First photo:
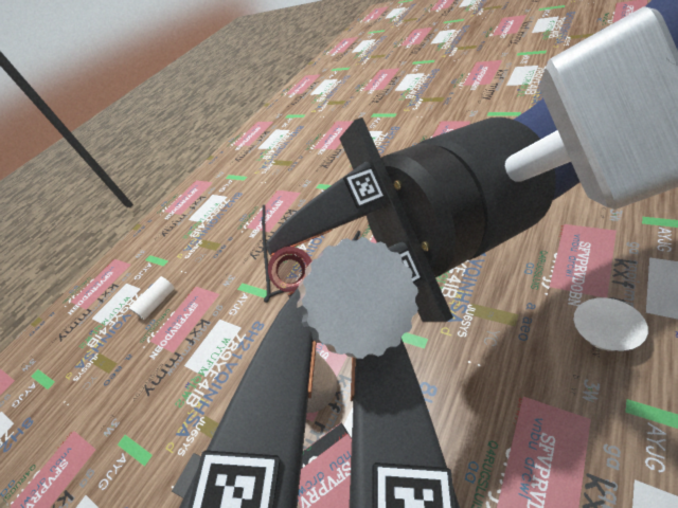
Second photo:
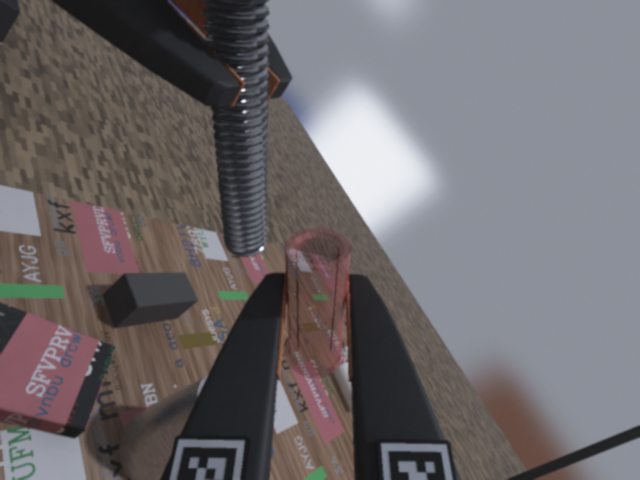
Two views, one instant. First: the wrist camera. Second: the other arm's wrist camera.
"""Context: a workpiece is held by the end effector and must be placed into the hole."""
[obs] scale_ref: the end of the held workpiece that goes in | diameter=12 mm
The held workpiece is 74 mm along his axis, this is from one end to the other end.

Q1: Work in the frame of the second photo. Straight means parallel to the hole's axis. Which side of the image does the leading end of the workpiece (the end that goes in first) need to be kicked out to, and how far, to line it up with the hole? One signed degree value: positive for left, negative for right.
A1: -4°
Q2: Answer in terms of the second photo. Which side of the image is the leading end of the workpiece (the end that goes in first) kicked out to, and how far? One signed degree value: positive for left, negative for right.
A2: 4°
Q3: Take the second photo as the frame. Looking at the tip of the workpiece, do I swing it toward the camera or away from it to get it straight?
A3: Toward
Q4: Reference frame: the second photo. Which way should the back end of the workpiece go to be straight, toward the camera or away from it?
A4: Away from the camera, by 8°.
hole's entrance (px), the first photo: (290, 269)
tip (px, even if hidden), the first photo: (312, 313)
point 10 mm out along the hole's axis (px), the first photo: (291, 268)
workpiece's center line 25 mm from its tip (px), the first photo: (323, 309)
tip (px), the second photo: (245, 243)
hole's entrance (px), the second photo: (317, 246)
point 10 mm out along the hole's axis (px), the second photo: (318, 217)
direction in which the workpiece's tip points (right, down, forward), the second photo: [-0.11, 0.71, 0.69]
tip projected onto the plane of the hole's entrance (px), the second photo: (245, 245)
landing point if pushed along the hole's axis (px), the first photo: (312, 313)
